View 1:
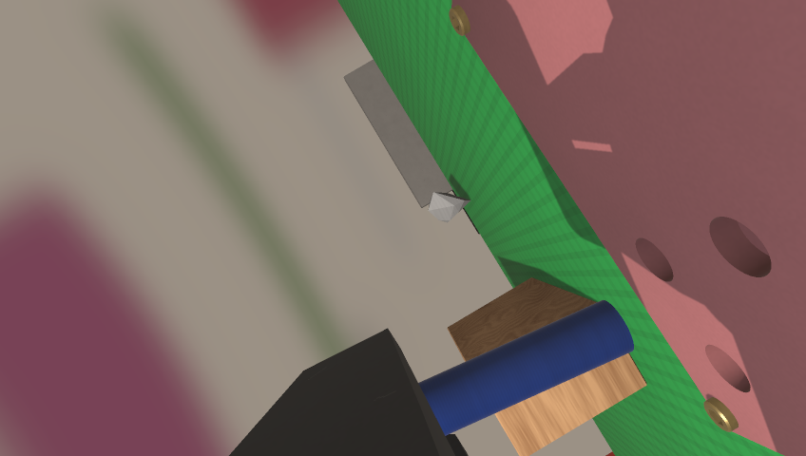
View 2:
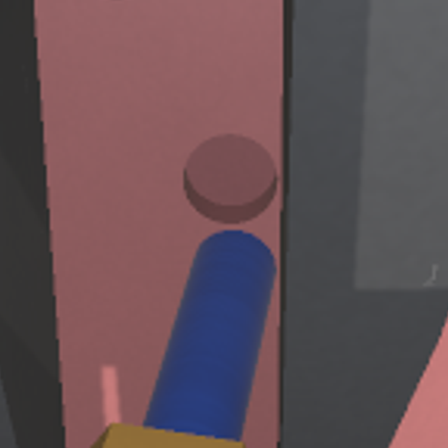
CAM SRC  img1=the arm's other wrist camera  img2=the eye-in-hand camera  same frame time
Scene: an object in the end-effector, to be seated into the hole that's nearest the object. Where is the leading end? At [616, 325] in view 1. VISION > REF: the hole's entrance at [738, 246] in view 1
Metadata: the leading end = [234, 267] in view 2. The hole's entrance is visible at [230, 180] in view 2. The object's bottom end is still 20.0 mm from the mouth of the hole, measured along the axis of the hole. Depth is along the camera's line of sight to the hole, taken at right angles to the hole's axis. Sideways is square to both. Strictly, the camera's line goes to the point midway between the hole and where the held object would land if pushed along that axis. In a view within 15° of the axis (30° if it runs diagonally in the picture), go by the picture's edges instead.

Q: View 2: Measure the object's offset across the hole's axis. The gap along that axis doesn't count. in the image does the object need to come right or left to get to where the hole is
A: left
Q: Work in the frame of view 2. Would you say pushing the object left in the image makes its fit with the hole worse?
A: No
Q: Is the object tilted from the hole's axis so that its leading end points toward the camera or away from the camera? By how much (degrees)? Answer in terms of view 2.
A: 2° toward
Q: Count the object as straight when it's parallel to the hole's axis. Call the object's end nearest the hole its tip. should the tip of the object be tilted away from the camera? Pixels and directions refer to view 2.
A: yes
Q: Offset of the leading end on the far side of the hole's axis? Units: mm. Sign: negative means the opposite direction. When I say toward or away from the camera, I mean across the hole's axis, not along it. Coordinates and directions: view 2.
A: 0.0
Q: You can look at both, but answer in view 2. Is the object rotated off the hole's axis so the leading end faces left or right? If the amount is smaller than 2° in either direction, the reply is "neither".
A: Right
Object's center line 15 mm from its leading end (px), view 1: [516, 370]
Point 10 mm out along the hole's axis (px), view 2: [228, 221]
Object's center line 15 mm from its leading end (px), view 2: [212, 354]
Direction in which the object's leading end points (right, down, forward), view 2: [0.13, -0.61, 0.78]
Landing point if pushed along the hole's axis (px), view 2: [237, 179]
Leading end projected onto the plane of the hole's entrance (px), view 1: [740, 251]
